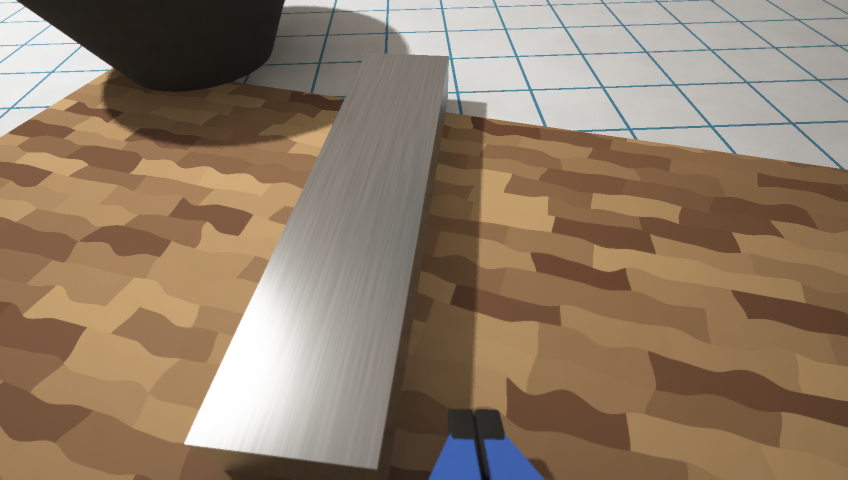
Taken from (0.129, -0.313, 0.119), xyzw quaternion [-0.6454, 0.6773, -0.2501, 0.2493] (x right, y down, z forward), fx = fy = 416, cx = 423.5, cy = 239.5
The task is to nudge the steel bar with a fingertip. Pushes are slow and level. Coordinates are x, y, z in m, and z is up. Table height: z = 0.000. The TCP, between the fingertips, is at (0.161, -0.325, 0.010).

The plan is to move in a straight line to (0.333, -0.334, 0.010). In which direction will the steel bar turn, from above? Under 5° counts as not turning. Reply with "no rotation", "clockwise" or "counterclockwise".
no rotation

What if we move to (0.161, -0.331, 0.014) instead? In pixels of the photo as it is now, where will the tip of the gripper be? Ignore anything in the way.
(497, 422)

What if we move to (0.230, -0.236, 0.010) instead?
(197, 237)
